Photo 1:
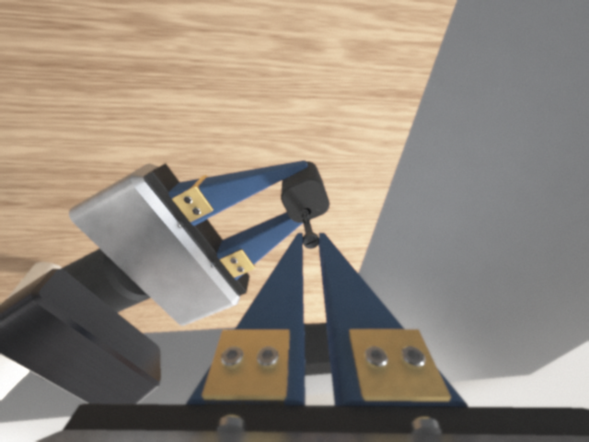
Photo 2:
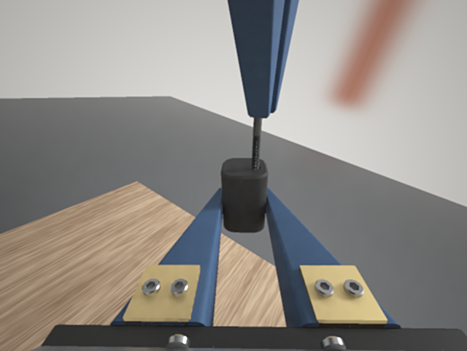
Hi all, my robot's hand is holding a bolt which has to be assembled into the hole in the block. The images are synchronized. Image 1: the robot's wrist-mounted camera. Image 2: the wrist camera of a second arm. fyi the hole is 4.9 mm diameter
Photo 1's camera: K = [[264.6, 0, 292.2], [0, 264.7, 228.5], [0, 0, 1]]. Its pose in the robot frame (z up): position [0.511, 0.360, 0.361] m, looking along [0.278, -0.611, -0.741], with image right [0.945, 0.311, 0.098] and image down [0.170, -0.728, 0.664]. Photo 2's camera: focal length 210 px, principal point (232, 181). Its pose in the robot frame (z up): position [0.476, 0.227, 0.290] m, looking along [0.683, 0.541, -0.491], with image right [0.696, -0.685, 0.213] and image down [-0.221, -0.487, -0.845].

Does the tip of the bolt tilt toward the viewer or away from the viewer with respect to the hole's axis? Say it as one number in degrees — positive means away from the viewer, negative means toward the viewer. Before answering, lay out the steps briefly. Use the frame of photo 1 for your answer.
If it were straight, the bolt would be seen about 26° from end-on
It's seen about 27° from end-on
Its rear end leans 27 - 26 = 1° away from the viewer, so its tip points toward the viewer
=> -1
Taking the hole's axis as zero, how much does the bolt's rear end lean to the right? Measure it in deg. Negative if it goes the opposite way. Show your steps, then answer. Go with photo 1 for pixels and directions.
Tip at (304, 212)
30 mm back along its center line: (310, 241)
If it were straight, that would be at (307, 241)
The difference has a component of 3.5 px to the right
At about 2.2 px/mm, that's 3.5 / 2.2 = 1.6 mm
Its rear end leans asin(1.6 / 30) = 3° that way, so its tip points to the left
=> 3
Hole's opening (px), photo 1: (307, 211)
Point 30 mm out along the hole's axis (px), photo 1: (310, 240)
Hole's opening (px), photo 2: (255, 167)
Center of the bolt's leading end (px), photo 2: (254, 168)
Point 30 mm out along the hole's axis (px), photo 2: (258, 104)
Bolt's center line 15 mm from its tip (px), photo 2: (256, 138)
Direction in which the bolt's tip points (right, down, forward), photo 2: [-0.01, 0.90, 0.44]
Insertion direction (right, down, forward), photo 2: [0.02, 0.88, 0.48]
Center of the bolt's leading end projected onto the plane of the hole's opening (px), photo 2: (254, 168)
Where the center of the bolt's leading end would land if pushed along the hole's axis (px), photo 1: (304, 212)
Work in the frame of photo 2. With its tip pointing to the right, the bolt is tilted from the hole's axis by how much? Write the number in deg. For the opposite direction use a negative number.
-1
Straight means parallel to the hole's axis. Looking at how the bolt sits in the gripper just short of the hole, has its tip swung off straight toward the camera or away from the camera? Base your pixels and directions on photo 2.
Its tip has swung 3° toward the camera.
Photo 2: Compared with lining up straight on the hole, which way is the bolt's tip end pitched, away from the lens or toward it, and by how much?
Toward the lens, 3°
